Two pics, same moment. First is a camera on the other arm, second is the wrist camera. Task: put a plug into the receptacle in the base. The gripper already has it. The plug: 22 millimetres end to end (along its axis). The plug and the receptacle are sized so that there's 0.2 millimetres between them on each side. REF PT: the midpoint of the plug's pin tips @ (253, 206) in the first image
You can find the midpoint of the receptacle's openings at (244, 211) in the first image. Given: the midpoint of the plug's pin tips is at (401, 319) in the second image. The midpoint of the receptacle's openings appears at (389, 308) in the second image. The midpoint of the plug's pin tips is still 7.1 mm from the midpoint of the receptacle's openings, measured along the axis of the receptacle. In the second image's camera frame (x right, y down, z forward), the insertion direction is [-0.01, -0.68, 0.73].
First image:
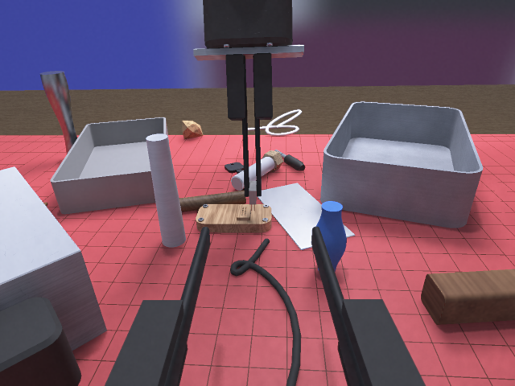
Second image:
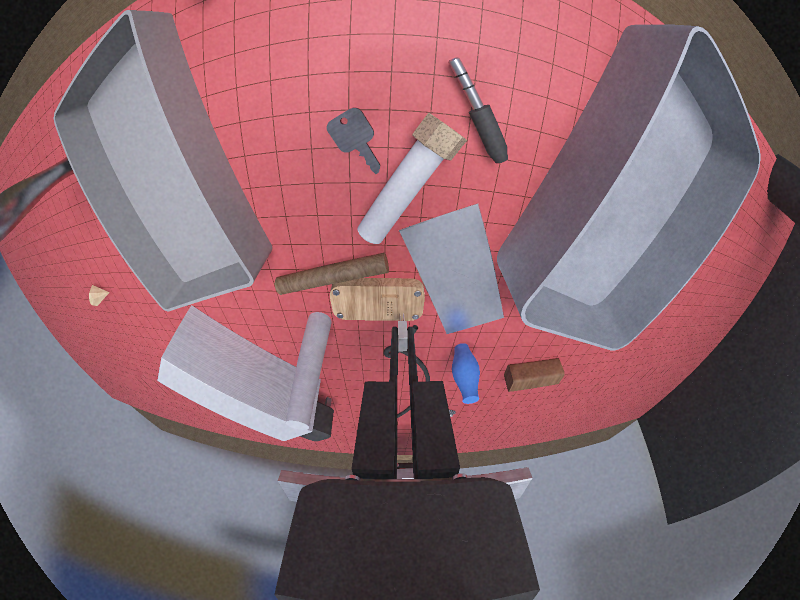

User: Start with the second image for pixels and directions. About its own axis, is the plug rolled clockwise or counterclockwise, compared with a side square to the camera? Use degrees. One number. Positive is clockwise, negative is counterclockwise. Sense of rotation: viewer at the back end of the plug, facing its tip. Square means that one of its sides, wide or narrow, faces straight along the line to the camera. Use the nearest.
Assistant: 2
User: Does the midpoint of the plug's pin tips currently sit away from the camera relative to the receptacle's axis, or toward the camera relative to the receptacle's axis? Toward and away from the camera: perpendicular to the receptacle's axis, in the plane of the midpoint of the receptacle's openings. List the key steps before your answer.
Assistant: The second image: tip at (401, 319), receptacle at (389, 308)
The first image: tip at (253, 206), receptacle at (244, 211)
Let g be the gap along the axis, d the offset away from the second image's camera, and s the offset to the right in the second image
s ≈ 8.7 mm
In the second image it looks 7.7 mm out along the axis: 0.71 g + 0.71 d - 0.02 s = 7.7
In the first image it looks 3.6 mm out along the axis: 0.86 g - 0.52 d - 0.05 s = 3.6
Solving: g = 7.1 mm, d = 4.0 mm
Final answer: away
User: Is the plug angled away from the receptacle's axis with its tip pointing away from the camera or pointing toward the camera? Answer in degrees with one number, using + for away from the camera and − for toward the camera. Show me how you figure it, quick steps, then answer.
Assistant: Tip at (401, 319)
20 mm back along its center line: (402, 342)
If it were straight, that would be at (402, 341)
The difference has a component of 1.3 px away from the camera
At about 0.91 px/mm, that's 1.3 / 0.91 = 1.4 mm
Its back end leans asin(1.4 / 20) = 4° that way, so its tip points toward the camera
Final answer: -4
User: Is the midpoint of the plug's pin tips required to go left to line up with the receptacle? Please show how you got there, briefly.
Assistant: Tip at (401, 319), receptacle at (389, 308)
Gap along the axis ≈ 7.1 mm
Pushed straight in, it lands at (401, 312)
Its miss has a component of 11.9 px right
Scale that way ≈ 1.36 px/mm
Offset = 11.9 / 1.36 = 8.8 mm
Final answer: yes
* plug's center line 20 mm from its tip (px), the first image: (252, 187)
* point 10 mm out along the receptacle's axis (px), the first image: (243, 201)
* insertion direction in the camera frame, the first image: [0.03, 0.88, 0.48]
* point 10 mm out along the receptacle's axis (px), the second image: (389, 318)
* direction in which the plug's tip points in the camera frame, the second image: [-0.03, -0.73, 0.68]
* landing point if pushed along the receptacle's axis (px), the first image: (253, 213)
